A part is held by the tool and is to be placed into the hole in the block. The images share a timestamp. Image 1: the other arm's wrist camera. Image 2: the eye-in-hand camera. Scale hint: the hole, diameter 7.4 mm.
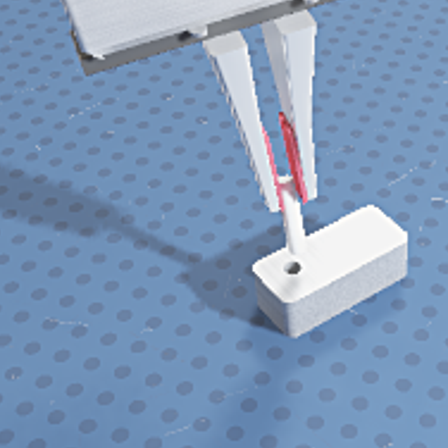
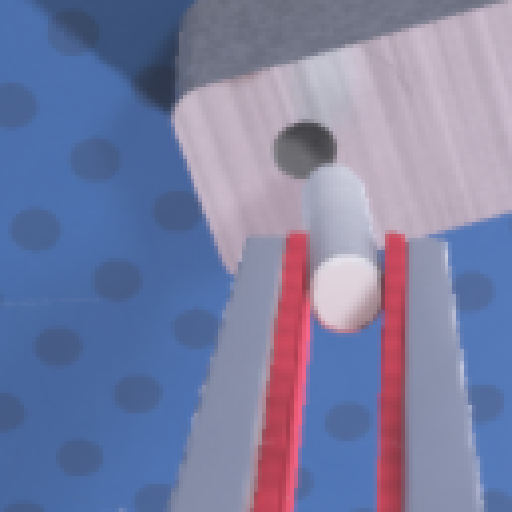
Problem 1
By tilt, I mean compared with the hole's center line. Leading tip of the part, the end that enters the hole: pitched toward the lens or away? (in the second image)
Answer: Away

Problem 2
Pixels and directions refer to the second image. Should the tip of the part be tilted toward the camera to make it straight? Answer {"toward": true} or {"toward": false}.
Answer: {"toward": true}
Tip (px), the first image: [298, 251]
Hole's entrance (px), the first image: [292, 267]
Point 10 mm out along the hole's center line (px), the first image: [290, 249]
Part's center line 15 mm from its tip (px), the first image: [291, 215]
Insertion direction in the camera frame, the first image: [-0.01, 0.67, 0.74]
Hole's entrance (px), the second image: [304, 150]
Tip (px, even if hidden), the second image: [332, 194]
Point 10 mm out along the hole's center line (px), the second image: [308, 205]
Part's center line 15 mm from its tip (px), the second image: [339, 240]
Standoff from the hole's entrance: 8.0 mm
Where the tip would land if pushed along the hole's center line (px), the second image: [328, 151]
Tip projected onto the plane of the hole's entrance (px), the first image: [299, 266]

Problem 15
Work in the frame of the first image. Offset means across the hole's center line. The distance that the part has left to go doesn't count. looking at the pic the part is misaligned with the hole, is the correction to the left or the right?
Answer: to the left
